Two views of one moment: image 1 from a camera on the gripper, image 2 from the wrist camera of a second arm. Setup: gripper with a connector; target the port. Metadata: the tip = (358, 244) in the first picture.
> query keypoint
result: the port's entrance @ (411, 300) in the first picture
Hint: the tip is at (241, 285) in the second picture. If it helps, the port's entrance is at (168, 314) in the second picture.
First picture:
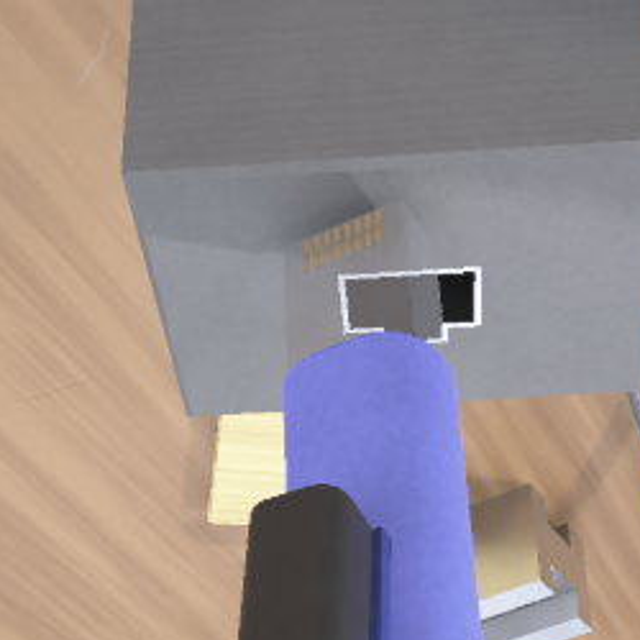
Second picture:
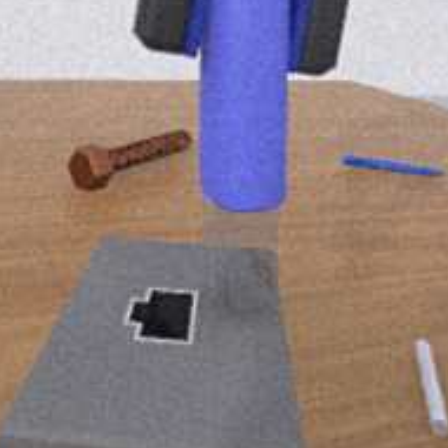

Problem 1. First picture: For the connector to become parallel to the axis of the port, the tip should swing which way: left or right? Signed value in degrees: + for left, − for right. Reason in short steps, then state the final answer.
Tip at (358, 244)
20 mm back along its center line: (371, 430)
If it were straight, that would be at (365, 429)
The difference has a component of 6.4 px right
At about 12.31 px/mm, that's 6.4 / 12.31 = 0.5 mm
Its rear end leans asin(0.5 / 20) = 1° that way, so its tip points left
Answer: -1

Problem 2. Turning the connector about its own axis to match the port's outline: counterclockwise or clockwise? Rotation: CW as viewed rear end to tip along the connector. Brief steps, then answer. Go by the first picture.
Across its tip, its midline runs from (301, 268) to (418, 220)
Matched to the port, that would run from (292, 250) to (424, 239)
So it's rolled about 24° counterclockwise
Answer: clockwise

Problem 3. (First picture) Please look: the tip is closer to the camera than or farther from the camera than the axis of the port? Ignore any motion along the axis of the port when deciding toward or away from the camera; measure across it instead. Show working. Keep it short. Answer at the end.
The first picture: tip at (358, 244), port at (411, 300)
The second picture: tip at (241, 285), port at (168, 314)
Let g be the gap along the axis, d the offset away from the first picture's camera, and s the offset to the right in the first picture
s ≈ -4.5 mm
In the first picture it looks -5.1 mm out along the axis: 0.76 g + 0.65 d + 0.01 s = -5.1
In the second picture it looks 11.6 mm across the axis (right is positive): -0.99 d - 0.14 s = 11.6
Solving: g = 2.8 mm, d = -11.1 mm
Answer: closer

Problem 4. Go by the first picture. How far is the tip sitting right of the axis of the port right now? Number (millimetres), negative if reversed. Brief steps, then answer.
Tip at (358, 244), port at (411, 300)
Gap along the axis ≈ 2.9 mm
Pushed straight in, it lands at (357, 219)
Its miss has a component of 49.2 px left
Scale that way ≈ 10.9 px/mm
Offset = 49.2 / 10.9 = 4.5 mm
Answer: -4.5

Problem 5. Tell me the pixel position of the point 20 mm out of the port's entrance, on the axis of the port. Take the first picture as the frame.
(420, 474)

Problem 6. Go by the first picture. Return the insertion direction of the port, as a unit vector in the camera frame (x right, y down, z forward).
[-0.03, -0.87, 0.49]

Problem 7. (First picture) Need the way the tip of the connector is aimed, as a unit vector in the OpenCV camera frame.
[-0.06, -0.87, 0.49]

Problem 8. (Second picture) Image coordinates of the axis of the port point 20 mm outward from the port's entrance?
(168, 186)

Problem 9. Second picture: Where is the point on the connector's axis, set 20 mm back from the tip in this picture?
(241, 162)

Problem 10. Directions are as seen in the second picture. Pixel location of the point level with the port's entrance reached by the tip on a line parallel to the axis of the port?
(240, 303)

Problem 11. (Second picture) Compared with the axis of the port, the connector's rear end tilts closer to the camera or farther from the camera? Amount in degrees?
1 degree closer

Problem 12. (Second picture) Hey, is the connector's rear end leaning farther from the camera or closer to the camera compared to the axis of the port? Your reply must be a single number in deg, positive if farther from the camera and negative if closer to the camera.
-1
